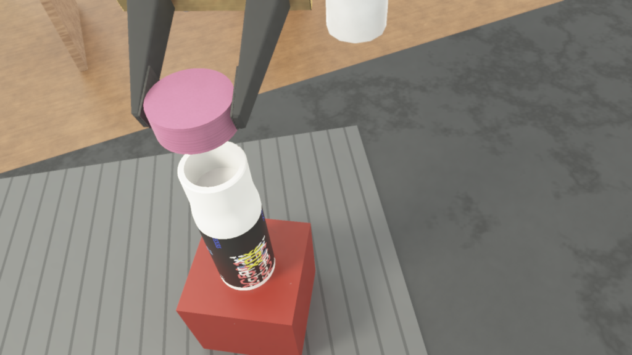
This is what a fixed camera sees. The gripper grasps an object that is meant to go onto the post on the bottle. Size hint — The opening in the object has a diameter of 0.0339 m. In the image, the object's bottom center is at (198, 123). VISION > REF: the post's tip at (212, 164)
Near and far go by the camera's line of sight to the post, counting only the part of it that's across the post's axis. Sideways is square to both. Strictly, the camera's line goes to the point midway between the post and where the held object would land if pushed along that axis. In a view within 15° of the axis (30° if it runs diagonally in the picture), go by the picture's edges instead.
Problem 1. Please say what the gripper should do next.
It's lined up and straight, so guide it straight on.
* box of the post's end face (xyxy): [178, 140, 245, 191]
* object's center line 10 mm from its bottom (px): (192, 105)
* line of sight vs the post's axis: 43°
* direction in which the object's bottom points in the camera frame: [0.05, 0.62, 0.78]

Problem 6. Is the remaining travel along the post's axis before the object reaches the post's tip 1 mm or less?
no
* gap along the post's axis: 27.3 mm
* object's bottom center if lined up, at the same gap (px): (197, 123)
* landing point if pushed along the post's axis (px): (212, 164)
